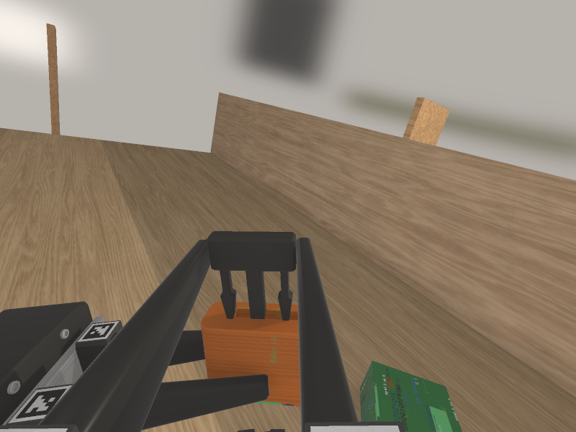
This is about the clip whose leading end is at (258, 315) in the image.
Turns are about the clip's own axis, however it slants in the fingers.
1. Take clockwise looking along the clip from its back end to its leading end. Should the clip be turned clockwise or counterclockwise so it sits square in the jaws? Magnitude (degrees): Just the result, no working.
counterclockwise, 4°
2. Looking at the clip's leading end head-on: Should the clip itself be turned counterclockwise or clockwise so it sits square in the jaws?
clockwise
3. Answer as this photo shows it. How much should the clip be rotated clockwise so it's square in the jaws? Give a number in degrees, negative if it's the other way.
-4
